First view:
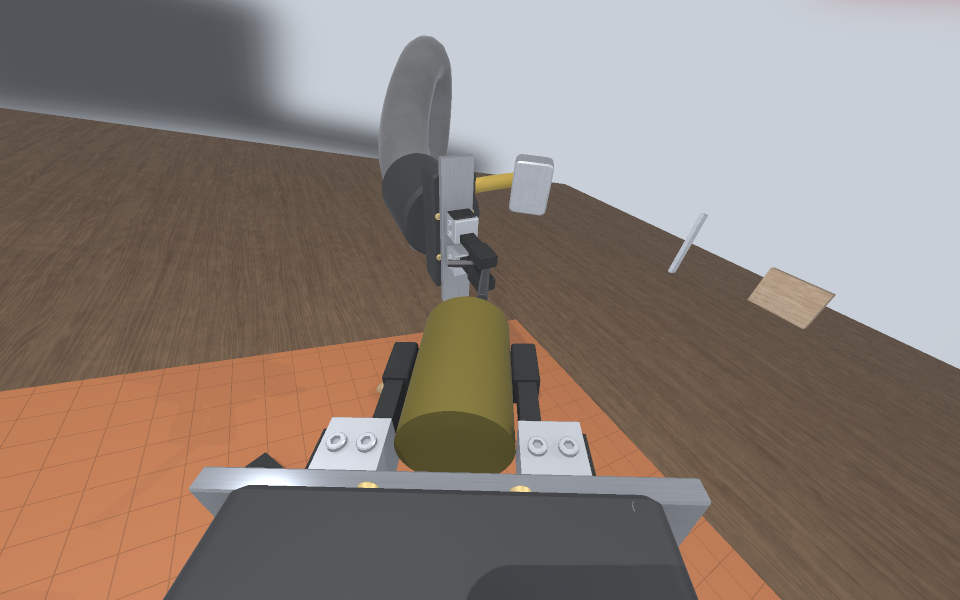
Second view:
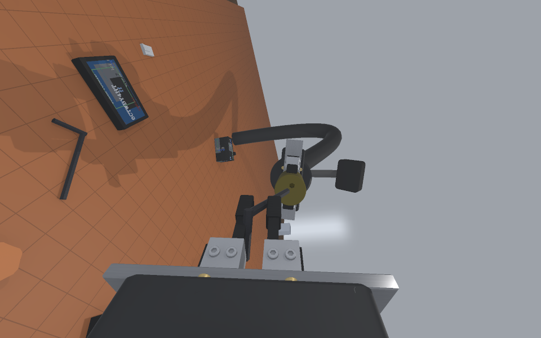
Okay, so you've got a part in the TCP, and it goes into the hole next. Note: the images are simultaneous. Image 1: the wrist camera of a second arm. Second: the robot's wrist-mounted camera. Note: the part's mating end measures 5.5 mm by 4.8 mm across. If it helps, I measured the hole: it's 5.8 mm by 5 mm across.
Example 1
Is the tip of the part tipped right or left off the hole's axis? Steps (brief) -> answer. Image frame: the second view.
Tip at [287, 190]
50 mm back along its center line: [267, 203]
If it were straight, that would be at [285, 206]
The difference has a component of 18.5 px left
At about 1.43 px/mm, that's 18.5 / 1.43 = 12.9 mm
Its back end leans asin(12.9 / 50) = 15° that way, so its tip points right
So: right
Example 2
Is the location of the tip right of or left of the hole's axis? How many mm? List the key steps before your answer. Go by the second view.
Tip at [287, 190], hole at [291, 185]
Gap along the axis ≈ 28.2 mm
Pushed straight in, it lands at [287, 185]
Its miss has a component of 4.0 px left
Scale that way ≈ 0.92 px/mm
Offset = 4.0 / 0.92 = 4.3 mm
So: left, 4.3 mm
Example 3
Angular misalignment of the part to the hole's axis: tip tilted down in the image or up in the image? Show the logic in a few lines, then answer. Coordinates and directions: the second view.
Tip at [287, 190]
50 mm back along its center line: [267, 203]
If it were straight, that would be at [285, 206]
The difference has a component of 2.0 px up in the image
At about 1.4 px/mm, that's 2.0 / 1.4 = 1.4 mm
Its back end leans asin(1.4 / 50) = 2° that way, so its tip points down in the image
So: down
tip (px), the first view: [482, 299]
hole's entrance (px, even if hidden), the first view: [480, 328]
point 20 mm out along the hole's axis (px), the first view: [481, 301]
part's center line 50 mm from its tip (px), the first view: [485, 273]
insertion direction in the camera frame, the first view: [-0.03, 0.56, -0.83]
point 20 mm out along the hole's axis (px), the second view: [291, 189]
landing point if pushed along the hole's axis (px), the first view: [480, 336]
